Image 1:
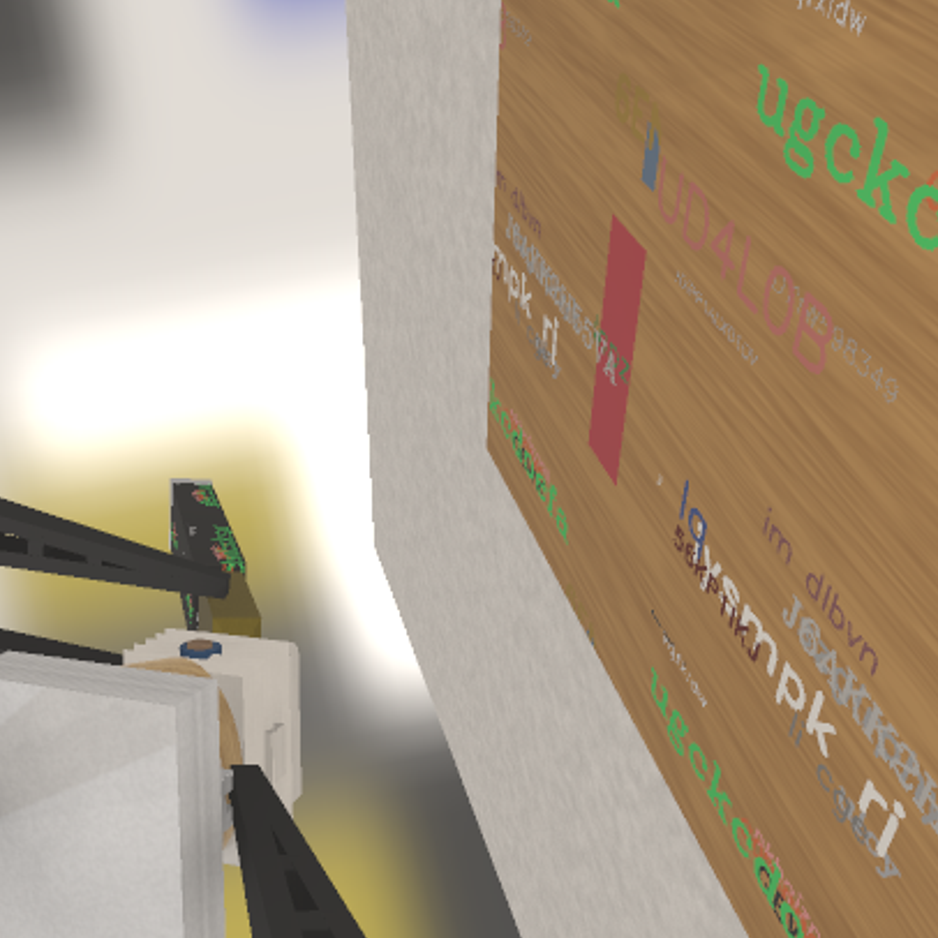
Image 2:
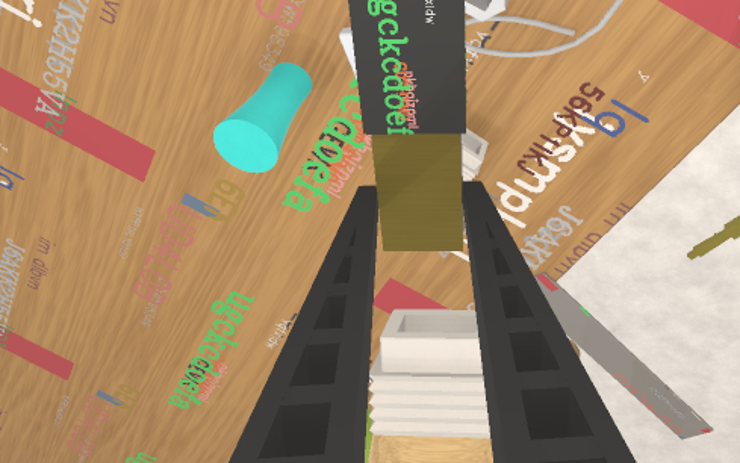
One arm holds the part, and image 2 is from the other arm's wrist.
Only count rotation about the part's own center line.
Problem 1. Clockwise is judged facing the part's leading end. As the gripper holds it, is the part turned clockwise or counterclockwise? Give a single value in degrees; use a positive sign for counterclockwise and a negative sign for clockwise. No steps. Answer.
-4
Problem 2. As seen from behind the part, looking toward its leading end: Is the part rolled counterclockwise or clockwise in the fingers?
Counterclockwise
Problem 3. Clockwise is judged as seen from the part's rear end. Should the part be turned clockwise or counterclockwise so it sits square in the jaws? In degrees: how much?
4° clockwise
